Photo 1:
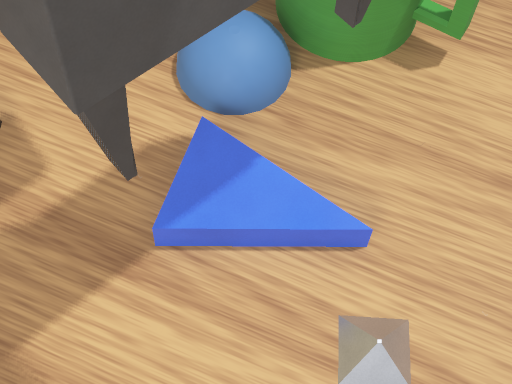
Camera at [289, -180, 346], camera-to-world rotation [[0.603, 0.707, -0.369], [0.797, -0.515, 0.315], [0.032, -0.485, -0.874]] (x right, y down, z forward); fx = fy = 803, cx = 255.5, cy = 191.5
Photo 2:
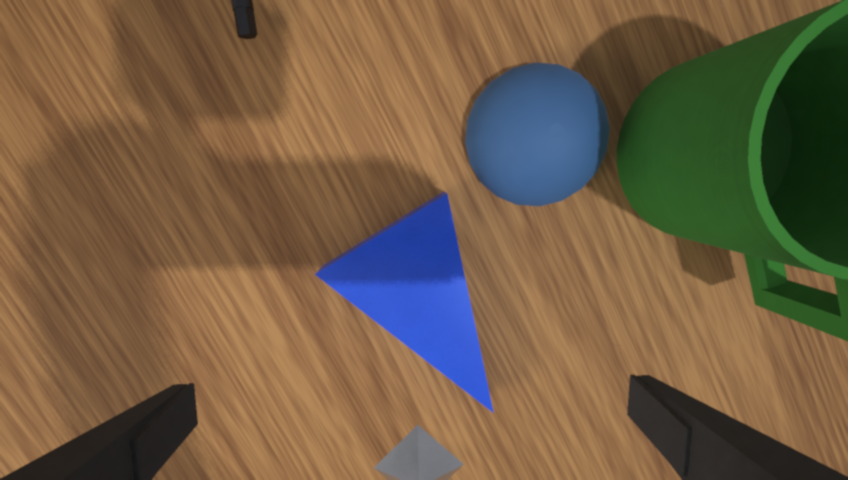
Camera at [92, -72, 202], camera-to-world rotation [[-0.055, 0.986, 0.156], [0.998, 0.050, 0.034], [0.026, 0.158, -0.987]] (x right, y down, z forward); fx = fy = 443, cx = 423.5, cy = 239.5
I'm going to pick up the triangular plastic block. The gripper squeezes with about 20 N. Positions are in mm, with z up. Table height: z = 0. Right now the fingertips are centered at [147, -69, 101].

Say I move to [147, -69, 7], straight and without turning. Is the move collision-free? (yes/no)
yes

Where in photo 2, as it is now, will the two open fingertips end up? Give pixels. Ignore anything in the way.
[296, 294] and [529, 291]

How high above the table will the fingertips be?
7 mm

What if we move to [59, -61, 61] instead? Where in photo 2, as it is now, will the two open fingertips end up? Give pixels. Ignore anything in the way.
[280, 60] and [627, 59]

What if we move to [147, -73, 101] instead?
[179, 402] and [611, 393]
